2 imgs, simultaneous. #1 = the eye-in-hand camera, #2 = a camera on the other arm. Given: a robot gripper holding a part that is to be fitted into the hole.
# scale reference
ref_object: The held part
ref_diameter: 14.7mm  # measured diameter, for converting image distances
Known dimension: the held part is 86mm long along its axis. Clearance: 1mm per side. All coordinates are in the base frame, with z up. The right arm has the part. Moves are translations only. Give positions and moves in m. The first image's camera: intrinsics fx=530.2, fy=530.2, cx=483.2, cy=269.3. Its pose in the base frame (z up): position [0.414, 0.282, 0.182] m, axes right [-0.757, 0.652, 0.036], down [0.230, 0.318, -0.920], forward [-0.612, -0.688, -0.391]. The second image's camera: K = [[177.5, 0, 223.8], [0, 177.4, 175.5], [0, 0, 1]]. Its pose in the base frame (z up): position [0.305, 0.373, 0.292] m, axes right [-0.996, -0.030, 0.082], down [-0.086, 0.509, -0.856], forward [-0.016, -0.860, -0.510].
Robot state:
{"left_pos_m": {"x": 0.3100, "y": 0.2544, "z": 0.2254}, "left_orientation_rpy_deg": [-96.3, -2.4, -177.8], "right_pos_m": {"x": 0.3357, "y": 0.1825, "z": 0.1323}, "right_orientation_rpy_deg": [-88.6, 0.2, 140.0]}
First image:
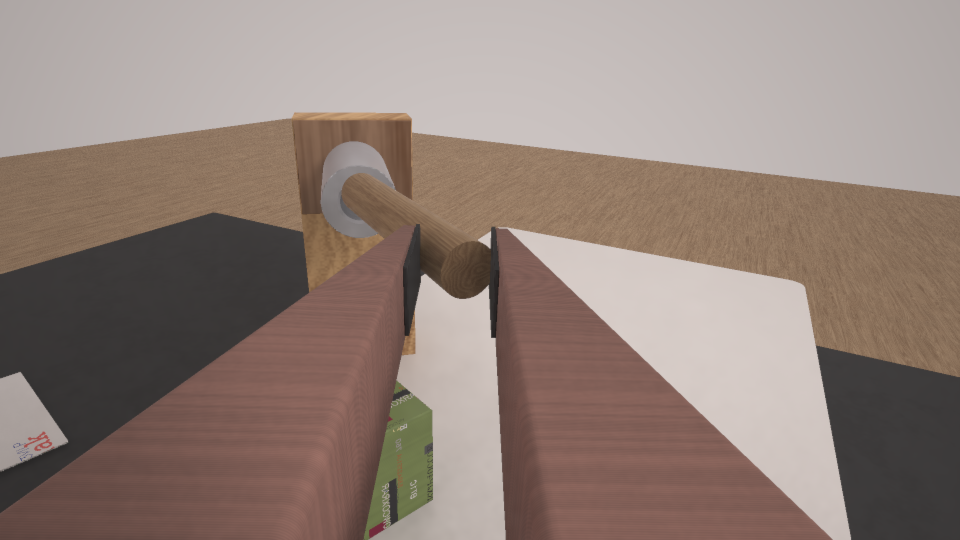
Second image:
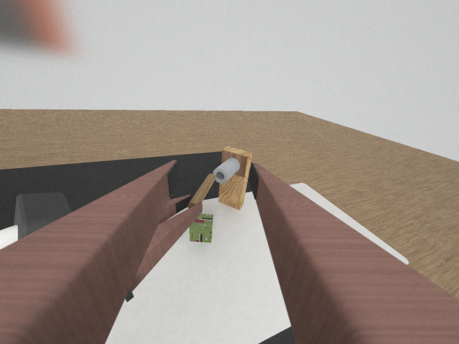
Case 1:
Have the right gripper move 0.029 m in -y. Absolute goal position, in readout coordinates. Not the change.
{"x": 0.3357, "y": 0.1535, "z": 0.1323}
